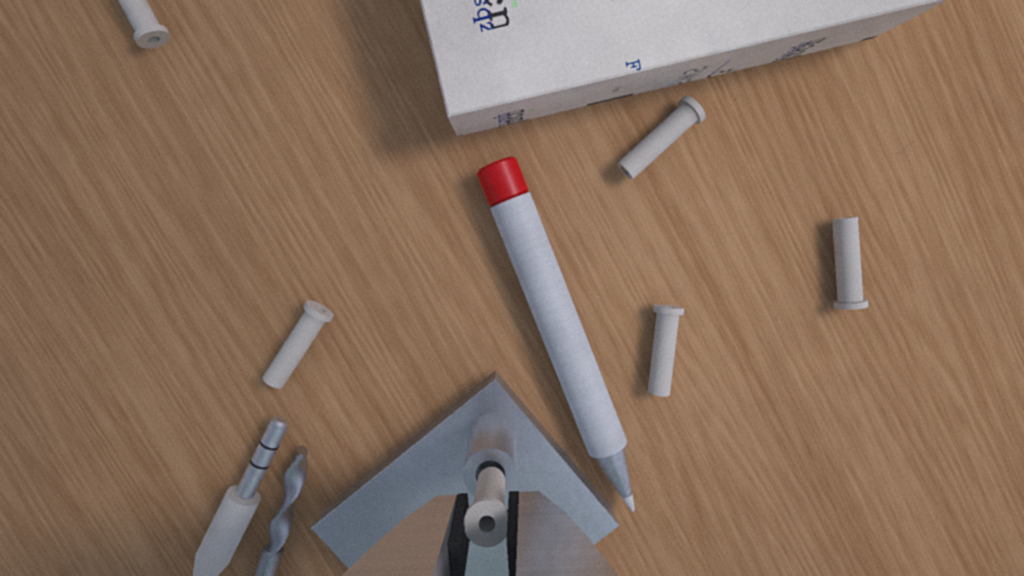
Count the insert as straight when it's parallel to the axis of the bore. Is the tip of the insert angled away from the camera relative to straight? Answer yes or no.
yes
